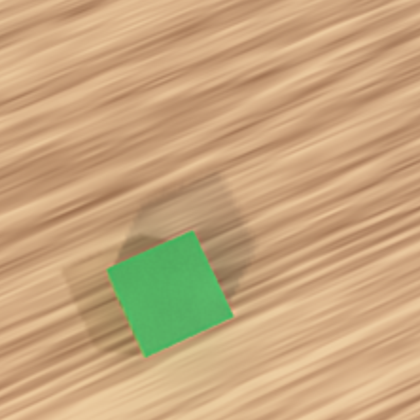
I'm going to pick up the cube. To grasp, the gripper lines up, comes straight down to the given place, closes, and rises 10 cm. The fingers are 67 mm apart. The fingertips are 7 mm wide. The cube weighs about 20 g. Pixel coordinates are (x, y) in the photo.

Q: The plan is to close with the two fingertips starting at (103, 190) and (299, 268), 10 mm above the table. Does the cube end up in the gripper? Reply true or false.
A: false
